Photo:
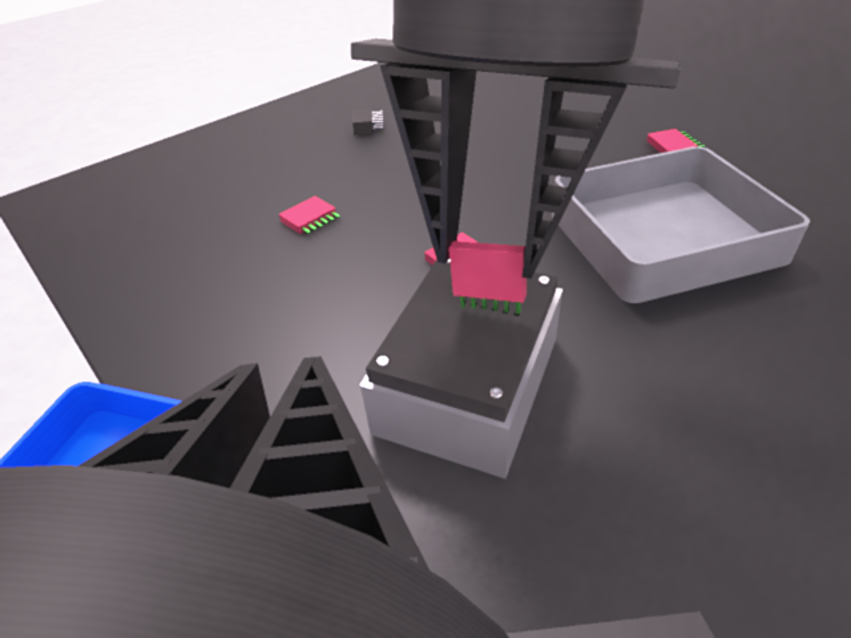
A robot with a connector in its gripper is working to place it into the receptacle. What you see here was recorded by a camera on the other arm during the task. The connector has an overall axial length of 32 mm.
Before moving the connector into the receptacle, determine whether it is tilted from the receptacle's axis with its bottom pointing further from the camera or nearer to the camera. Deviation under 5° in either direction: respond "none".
nearer
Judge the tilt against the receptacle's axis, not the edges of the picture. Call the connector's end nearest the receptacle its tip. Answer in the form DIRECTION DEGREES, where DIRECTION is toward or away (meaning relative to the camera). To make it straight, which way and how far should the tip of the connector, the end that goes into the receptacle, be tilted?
away 7
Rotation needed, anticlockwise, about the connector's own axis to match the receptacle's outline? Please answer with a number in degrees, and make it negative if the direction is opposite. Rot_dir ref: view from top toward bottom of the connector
-4
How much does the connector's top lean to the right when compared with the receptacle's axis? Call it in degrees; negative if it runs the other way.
-4
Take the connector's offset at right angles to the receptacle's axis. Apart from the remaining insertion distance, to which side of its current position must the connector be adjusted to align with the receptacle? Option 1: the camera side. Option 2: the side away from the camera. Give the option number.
2
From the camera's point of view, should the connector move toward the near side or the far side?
Toward the far side.
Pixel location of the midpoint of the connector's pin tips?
(490, 309)
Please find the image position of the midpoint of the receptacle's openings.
(489, 307)
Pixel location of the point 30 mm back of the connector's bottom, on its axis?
(487, 250)
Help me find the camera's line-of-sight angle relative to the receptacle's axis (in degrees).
48°
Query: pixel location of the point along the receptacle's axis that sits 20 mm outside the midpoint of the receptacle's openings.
(490, 273)
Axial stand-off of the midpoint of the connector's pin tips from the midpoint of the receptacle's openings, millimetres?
2.9 mm
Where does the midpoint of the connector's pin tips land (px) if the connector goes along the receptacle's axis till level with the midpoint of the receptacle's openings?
(490, 314)
